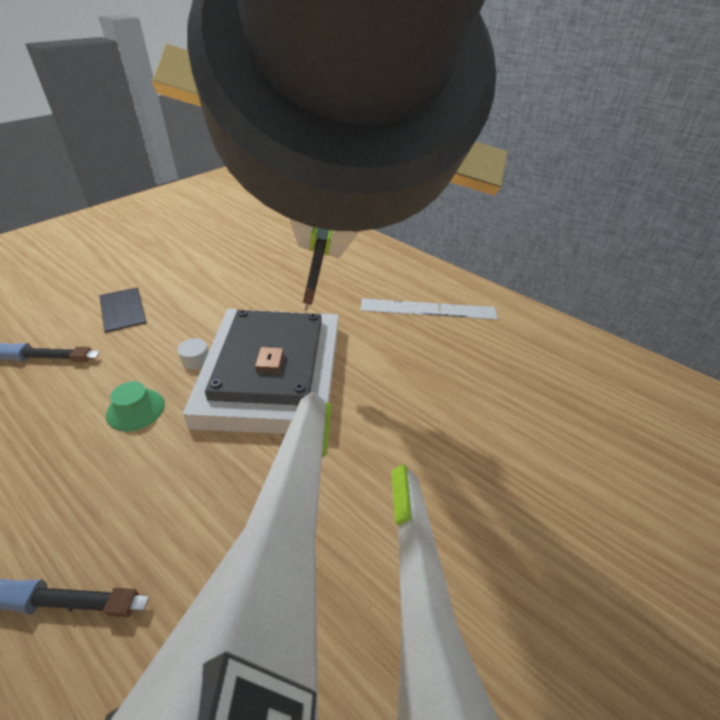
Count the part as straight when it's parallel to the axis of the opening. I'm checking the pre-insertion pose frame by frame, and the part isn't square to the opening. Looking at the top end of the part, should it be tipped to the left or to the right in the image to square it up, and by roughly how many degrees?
To the left, about 14°
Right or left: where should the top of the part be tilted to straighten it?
left
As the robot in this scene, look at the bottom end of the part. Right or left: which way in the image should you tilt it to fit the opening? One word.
right
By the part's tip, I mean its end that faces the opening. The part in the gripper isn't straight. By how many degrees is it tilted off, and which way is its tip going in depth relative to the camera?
6°, tip toward the camera
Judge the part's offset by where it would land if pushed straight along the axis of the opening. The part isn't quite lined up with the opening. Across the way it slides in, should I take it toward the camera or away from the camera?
toward
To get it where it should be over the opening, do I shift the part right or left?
left
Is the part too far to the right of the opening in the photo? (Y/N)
Y
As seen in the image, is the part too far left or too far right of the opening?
Too far right
